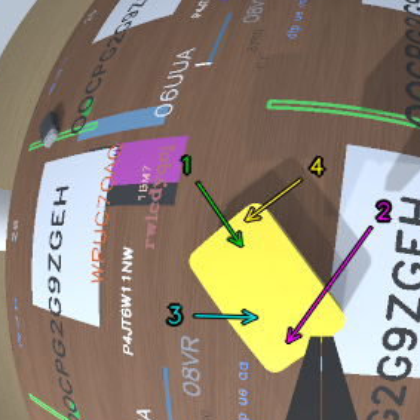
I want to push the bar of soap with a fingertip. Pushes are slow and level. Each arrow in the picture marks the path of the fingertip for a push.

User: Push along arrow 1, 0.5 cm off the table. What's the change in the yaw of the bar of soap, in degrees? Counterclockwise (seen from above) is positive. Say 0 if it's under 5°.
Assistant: 0

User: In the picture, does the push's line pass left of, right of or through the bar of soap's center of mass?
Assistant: Through it

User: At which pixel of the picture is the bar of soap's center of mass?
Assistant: (267, 287)

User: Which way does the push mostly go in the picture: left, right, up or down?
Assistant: down

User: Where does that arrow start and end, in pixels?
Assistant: From (197, 182) to (241, 245)
